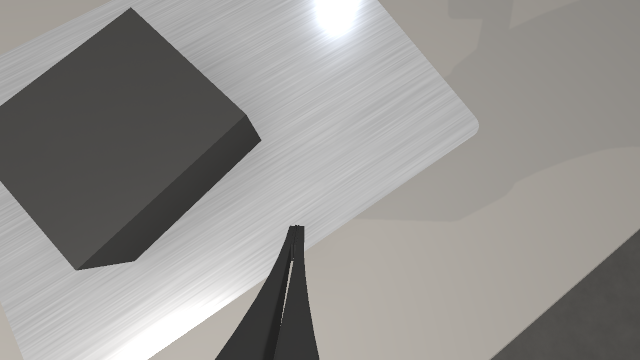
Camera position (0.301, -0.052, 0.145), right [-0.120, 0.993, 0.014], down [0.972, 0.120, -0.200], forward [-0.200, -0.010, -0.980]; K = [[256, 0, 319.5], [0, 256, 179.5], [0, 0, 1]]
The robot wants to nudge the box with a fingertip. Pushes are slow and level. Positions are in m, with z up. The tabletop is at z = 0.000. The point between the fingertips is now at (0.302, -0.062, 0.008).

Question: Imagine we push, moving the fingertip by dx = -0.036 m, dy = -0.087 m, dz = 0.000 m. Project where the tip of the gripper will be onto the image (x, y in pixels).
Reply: (151, 146)

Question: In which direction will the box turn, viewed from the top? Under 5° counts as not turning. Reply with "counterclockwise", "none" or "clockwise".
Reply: none
